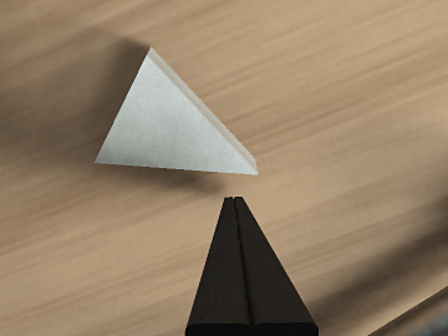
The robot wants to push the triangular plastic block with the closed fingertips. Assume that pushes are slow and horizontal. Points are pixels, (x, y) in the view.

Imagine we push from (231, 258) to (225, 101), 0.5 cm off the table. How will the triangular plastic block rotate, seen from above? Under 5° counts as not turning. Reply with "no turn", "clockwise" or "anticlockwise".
anticlockwise

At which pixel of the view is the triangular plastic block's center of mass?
(168, 125)

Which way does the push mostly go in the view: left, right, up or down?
up
